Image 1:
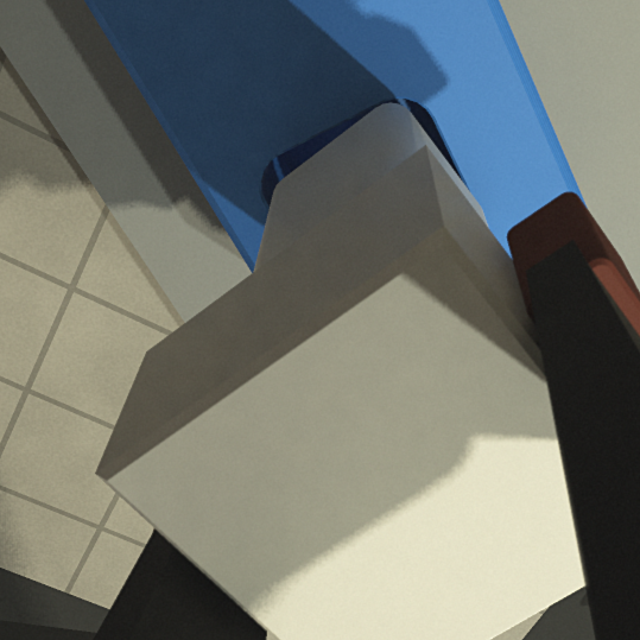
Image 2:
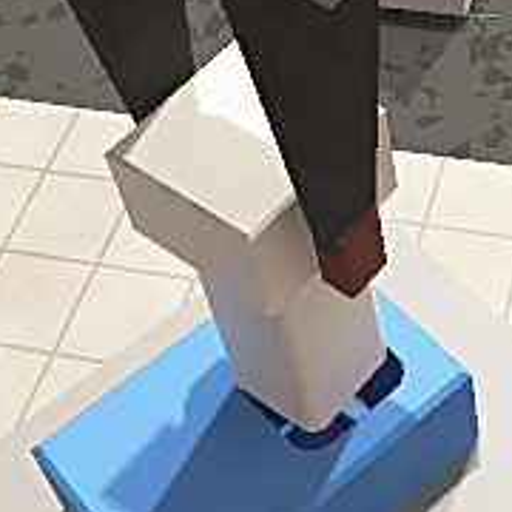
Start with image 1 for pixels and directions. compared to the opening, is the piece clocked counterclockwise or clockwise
counterclockwise

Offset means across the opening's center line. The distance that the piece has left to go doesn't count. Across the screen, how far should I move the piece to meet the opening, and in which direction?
1.0 mm to the left

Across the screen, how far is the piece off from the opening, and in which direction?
1.0 mm to the right

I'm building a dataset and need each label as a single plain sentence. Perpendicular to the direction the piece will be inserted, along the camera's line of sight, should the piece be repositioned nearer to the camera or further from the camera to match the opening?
It should be repositioned further from the camera.
